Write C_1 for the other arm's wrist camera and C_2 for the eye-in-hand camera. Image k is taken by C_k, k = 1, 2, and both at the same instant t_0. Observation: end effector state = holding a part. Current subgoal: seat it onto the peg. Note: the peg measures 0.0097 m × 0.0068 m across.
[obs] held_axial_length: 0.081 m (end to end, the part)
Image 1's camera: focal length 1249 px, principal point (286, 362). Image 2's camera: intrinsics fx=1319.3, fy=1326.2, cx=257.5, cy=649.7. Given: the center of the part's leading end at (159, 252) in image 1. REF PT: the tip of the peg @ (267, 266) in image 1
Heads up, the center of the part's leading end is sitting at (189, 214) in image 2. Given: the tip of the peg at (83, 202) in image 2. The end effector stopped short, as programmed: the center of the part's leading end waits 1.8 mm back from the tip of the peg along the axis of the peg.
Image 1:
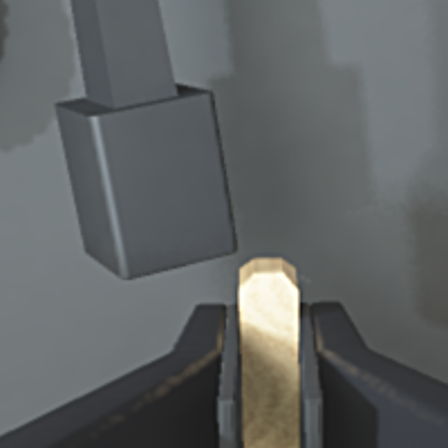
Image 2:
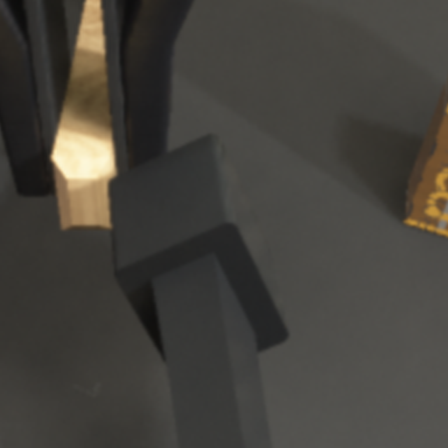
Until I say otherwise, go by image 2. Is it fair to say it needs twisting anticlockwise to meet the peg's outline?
No
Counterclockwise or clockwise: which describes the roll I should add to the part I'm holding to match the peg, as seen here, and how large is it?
Clockwise, 21.9°.
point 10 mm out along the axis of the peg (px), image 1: (266, 184)
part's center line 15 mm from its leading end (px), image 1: (136, 129)
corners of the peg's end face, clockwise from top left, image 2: (66, 178), (95, 178), (100, 225), (72, 225)
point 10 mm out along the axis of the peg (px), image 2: (75, 248)
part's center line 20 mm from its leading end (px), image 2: (205, 314)
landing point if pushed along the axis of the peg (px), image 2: (190, 206)
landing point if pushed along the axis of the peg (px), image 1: (160, 266)
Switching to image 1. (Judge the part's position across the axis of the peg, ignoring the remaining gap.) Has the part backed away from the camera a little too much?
Yes
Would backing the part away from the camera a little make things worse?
Yes
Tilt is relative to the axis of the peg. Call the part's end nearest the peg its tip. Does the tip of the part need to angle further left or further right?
Further left
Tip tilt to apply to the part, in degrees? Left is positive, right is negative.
+7.5°
